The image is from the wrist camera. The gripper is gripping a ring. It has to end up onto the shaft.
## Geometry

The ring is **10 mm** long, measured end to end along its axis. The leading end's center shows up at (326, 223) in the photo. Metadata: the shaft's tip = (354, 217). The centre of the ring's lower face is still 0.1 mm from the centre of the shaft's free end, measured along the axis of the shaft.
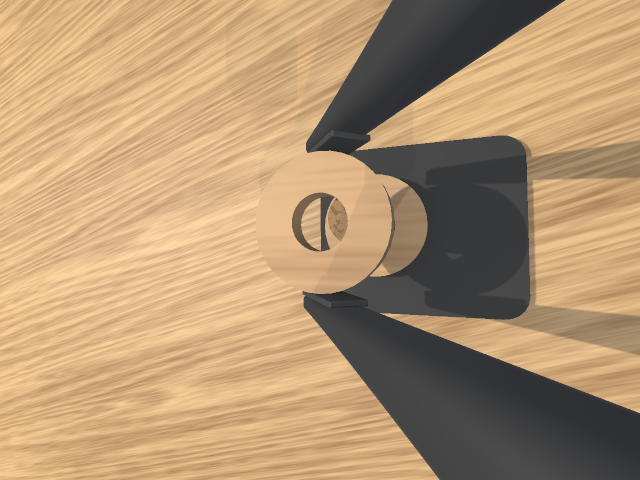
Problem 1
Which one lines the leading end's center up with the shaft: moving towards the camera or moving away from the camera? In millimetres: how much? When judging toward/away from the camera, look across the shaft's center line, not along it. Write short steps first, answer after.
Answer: Leading end at (326, 223), shaft at (354, 217)
Gap along the axis ≈ 0.1 mm
Pushed straight on, it lands at (326, 223)
Its miss has a component of 24.2 px away from the camera
Scale that way ≈ 2.26 px/mm
Offset = 24.2 / 2.26 = 10.7 mm
So: 10.7 mm towards
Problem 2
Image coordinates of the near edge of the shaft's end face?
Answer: (380, 225)
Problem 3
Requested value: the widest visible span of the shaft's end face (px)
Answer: 55
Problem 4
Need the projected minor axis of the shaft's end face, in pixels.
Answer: 53
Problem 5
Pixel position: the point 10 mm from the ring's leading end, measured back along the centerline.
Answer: (319, 222)
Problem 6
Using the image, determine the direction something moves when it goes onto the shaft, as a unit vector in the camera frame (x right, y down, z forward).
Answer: [0.32, 0.03, 0.95]
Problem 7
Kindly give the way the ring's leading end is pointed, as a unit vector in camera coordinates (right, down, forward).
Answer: [0.32, 0.03, 0.95]
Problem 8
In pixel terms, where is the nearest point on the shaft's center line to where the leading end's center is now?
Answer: (354, 217)
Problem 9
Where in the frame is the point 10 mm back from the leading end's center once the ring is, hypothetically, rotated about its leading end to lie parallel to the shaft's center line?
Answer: (319, 222)
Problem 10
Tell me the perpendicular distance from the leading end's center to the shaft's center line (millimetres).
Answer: 12.3
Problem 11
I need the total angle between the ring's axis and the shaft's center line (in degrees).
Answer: 0
